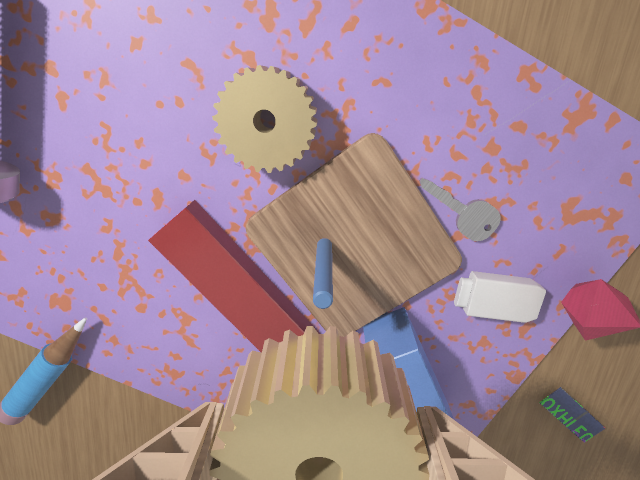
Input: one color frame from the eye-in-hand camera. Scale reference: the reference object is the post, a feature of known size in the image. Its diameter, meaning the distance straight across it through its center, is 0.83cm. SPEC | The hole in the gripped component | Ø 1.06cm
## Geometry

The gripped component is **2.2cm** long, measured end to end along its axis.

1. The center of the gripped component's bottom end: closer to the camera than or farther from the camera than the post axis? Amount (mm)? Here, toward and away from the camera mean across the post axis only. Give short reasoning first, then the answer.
Leading end at (320, 403), post at (322, 301)
Gap along the axis ≈ 63.6 mm
Pushed straight on, it lands at (323, 294)
Its miss has a component of 7.0 px closer to the camera
Scale that way ≈ 2.18 px/mm
Offset = 7.0 / 2.18 = 3.2 mm
Answer: 3.2 mm closer
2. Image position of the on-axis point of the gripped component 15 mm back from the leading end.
(319, 448)
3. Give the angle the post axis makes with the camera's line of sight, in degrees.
28
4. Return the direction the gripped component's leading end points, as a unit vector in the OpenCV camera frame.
[0.01, -0.35, 0.94]
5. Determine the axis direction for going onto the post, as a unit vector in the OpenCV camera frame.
[0.02, -0.35, 0.94]
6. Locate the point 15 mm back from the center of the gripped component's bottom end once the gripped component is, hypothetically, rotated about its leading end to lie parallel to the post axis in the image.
(319, 448)
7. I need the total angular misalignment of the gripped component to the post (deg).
1
